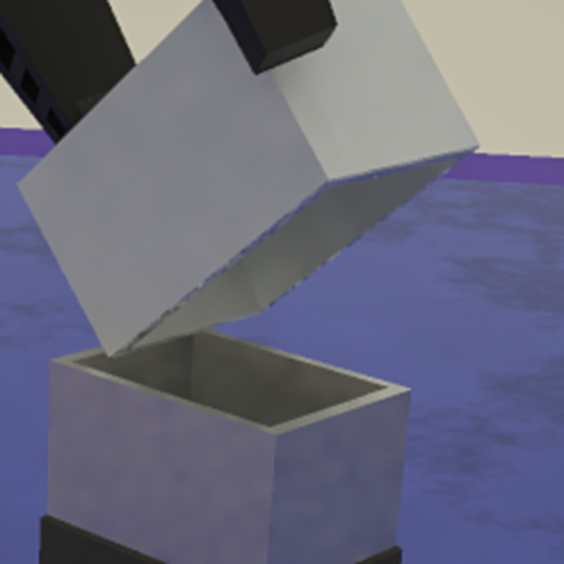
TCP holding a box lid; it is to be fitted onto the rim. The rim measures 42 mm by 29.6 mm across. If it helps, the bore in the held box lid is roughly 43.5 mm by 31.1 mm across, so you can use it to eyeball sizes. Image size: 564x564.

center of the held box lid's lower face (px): (292, 255)
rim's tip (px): (228, 374)
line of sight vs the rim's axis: 73°
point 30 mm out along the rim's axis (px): (241, 159)
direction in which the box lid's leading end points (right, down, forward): [0.47, 0.88, -0.06]
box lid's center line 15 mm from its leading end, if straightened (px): (299, 147)
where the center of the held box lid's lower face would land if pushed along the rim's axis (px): (284, 363)

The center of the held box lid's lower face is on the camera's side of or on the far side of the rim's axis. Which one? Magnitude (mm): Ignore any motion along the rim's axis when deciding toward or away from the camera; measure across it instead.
7 mm to the far side

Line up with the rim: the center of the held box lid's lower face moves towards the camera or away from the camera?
towards

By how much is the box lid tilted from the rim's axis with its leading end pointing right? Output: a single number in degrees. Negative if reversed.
32

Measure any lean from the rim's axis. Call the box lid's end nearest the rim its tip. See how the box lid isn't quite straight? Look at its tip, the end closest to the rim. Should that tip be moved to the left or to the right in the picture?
Left

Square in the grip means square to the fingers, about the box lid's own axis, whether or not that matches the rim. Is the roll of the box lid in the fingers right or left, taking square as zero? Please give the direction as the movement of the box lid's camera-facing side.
right

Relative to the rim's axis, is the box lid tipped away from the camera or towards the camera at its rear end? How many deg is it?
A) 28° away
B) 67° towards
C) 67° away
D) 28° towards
A

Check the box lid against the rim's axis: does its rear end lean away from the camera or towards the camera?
away
